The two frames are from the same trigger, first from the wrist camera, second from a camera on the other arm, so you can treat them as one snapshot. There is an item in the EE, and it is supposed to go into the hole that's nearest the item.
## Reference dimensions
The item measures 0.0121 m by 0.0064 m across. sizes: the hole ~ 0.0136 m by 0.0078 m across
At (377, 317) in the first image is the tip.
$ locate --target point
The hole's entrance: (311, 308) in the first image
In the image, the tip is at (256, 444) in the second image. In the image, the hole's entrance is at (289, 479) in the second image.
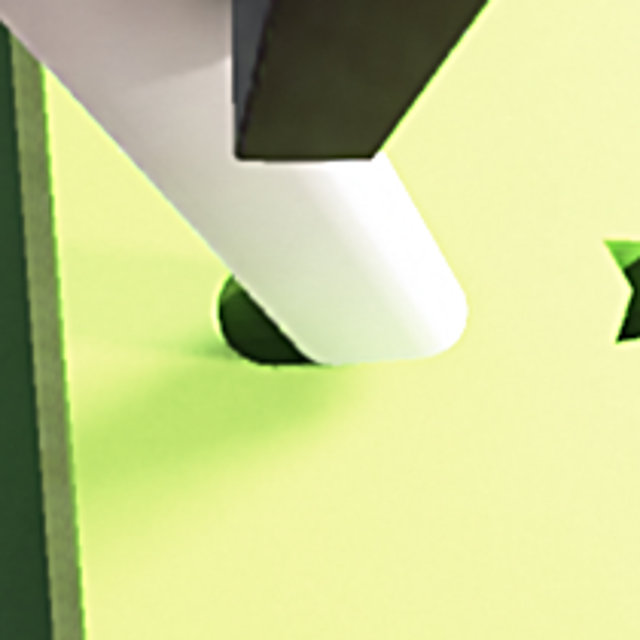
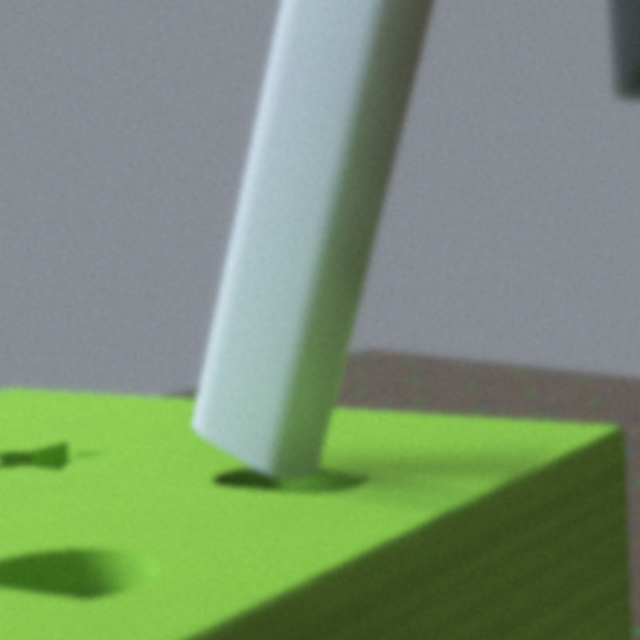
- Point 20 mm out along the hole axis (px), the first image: (365, 235)
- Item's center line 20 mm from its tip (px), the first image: (311, 225)
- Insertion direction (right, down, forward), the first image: [-0.11, 0.16, 0.98]
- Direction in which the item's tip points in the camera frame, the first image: [0.28, 0.22, 0.93]
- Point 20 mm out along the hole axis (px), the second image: (273, 240)
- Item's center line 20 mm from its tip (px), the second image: (305, 231)
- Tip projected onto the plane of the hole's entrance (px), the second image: (257, 472)
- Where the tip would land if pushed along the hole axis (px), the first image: (370, 324)
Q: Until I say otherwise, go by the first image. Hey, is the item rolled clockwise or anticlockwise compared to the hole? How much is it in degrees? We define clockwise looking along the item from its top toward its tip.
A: 4° clockwise
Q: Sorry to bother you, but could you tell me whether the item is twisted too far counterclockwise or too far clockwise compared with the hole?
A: Clockwise
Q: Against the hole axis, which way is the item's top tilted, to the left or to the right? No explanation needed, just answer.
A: Left
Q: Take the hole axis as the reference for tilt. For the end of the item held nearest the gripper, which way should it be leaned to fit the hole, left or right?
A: right
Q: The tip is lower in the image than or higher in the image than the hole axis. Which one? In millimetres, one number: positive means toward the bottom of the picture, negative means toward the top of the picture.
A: +1.1
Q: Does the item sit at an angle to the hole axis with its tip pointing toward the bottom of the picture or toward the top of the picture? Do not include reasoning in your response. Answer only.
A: Down
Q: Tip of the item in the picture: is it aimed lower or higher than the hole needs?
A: lower
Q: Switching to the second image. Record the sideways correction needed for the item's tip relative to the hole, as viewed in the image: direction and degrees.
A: Right, 15°
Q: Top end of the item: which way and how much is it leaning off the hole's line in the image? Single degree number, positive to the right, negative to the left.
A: 15°
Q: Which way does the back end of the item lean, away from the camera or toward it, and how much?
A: Toward the camera, 17 degrees.
